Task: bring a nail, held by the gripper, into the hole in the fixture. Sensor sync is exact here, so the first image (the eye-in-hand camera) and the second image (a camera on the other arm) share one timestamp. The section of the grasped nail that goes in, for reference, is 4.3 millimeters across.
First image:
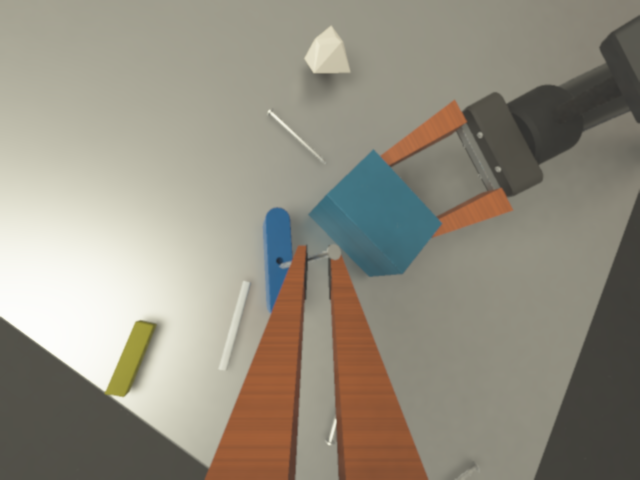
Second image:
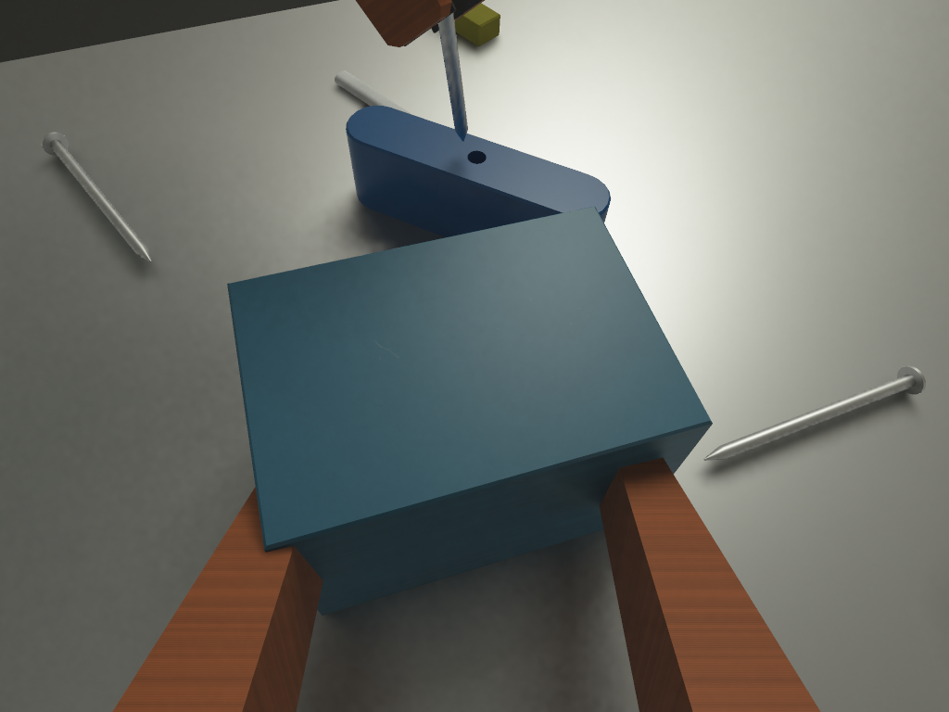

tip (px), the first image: (280, 266)
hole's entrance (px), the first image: (279, 260)
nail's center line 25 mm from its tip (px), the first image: (293, 263)
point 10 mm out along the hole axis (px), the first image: (281, 259)
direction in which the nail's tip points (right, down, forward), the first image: [-0.54, 0.20, 0.82]
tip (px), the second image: (463, 140)
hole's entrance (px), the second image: (476, 157)
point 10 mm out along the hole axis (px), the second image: (477, 133)
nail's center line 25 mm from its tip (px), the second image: (456, 91)
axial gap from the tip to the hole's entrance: 4.4 mm
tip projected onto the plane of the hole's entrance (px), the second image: (462, 150)
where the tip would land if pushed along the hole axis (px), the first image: (279, 267)
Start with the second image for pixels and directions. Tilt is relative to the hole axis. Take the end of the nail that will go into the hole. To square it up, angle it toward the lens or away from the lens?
Toward the lens
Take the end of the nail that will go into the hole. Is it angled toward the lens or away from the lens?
Away from the lens
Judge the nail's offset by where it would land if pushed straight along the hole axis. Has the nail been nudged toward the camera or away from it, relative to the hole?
Away from it
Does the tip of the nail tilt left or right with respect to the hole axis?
right
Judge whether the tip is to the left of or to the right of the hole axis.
left
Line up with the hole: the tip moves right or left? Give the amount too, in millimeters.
4.8 mm right
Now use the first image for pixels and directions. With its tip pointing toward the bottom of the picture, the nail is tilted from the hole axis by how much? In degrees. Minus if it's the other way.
3
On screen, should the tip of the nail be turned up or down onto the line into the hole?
up
